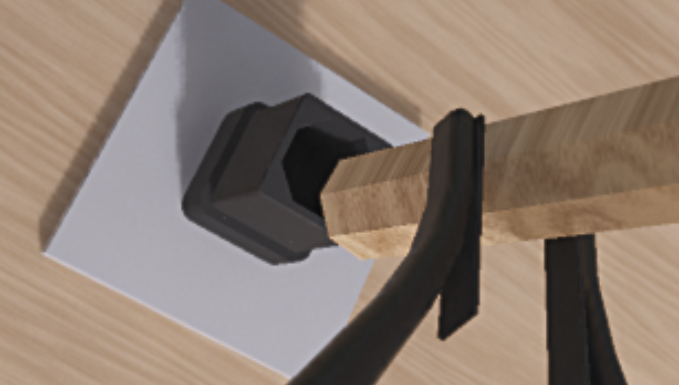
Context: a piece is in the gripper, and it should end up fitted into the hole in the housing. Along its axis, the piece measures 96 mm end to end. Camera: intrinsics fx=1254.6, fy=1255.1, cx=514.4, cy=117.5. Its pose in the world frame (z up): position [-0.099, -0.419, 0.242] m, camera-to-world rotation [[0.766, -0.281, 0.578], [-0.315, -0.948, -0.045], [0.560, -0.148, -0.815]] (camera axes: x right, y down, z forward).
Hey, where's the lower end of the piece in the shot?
[368, 206]
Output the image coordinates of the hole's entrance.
[329, 168]
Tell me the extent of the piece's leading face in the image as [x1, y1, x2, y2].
[321, 154, 413, 258]
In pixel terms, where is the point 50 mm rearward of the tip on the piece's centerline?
[554, 172]
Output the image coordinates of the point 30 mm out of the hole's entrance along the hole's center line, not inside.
[411, 147]
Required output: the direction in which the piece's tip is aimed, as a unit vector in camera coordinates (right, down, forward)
[-0.59, 0.15, 0.79]
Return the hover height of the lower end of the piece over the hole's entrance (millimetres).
19.0 mm
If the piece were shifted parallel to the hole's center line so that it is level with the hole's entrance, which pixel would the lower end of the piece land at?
[319, 215]
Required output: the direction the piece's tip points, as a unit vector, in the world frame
[-0.04, 0.01, -1.00]
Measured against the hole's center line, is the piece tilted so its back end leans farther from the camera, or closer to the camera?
farther
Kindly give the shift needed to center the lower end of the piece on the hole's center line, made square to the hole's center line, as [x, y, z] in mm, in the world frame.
[5.0, 7.3, 0.0]
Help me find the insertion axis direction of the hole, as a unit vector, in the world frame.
[0.00, 0.00, -1.00]
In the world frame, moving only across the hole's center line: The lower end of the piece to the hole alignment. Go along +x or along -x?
+x
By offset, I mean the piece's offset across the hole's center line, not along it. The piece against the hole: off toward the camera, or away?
toward the camera
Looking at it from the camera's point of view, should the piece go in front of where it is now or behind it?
behind
